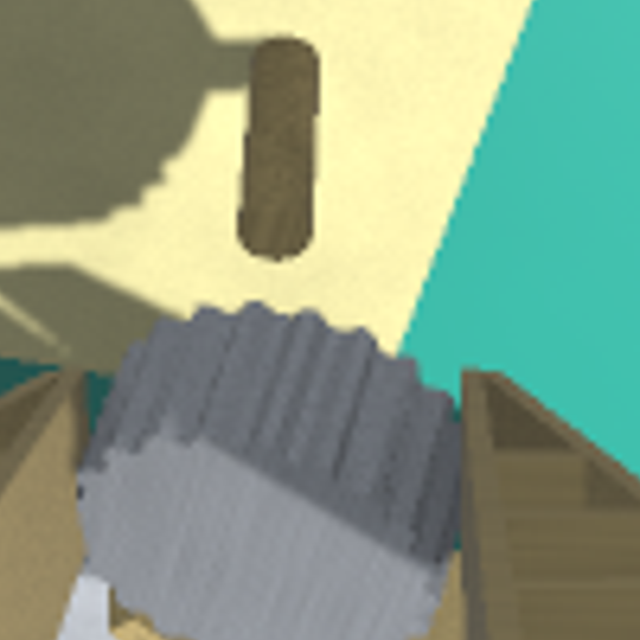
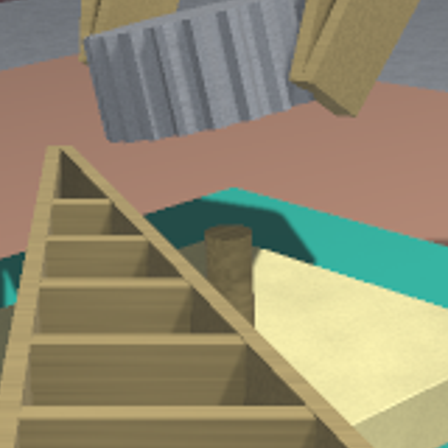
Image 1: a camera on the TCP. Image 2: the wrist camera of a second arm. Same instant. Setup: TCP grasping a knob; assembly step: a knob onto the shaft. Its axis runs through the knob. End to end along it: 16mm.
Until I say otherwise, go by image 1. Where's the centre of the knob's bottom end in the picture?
[292, 430]

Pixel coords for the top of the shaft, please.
[274, 234]

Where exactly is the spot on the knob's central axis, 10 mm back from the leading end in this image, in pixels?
[266, 511]

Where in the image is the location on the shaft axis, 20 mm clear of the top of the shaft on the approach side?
[265, 383]

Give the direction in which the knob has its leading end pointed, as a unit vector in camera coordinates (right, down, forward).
[0.21, -0.74, 0.64]

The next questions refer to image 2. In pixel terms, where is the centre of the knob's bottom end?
[217, 113]

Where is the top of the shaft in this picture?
[228, 232]

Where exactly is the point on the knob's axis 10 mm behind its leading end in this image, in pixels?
[203, 50]

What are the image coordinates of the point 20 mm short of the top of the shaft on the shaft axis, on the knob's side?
[223, 113]

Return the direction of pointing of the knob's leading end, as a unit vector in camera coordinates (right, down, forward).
[0.23, 0.96, 0.13]

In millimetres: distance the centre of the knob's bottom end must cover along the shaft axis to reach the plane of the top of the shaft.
21 mm

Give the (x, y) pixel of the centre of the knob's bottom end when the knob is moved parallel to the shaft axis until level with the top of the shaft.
[223, 244]

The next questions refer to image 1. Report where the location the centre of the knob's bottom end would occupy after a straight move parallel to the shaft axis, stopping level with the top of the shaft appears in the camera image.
[300, 270]

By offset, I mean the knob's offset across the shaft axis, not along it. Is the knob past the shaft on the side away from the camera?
Yes

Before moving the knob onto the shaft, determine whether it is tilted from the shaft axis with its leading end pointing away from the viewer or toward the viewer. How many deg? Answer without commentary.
1 deg toward

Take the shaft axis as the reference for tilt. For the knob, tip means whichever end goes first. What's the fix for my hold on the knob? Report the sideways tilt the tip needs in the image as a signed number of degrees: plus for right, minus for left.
-12°

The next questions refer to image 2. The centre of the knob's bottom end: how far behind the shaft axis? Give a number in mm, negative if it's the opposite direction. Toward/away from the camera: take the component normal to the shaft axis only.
-6
